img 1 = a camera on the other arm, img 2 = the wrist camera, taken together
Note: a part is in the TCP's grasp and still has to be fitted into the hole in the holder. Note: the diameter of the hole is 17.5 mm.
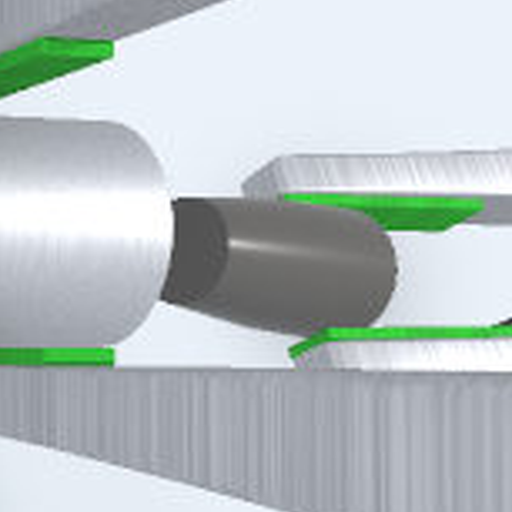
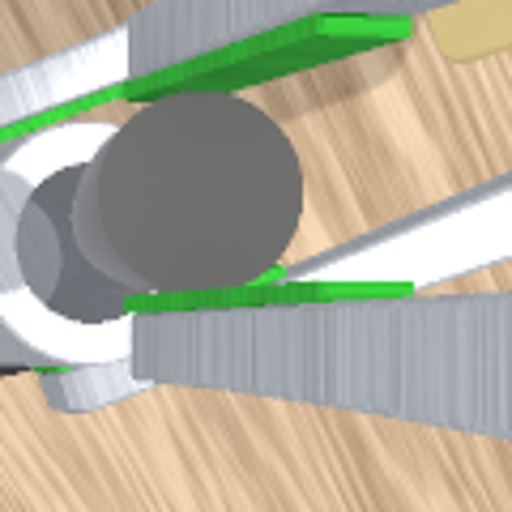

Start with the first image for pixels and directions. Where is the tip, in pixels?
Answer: (181, 250)
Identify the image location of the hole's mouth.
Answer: (99, 235)
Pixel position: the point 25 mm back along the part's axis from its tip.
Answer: (309, 271)
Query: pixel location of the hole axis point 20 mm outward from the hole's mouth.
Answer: (239, 237)
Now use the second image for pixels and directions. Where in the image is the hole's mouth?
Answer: (91, 243)
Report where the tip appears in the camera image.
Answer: (135, 217)
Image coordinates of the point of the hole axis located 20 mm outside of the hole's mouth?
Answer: (173, 230)
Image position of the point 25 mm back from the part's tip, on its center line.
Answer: (188, 197)
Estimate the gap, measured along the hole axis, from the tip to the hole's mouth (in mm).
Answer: 11 mm
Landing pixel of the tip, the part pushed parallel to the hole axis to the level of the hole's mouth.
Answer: (92, 224)
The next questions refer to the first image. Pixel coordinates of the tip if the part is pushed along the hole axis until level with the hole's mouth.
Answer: (104, 249)
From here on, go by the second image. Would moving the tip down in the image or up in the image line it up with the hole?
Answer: Down
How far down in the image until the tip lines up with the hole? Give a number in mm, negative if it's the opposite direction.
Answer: +2
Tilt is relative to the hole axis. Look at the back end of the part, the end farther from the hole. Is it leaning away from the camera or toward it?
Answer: Toward it
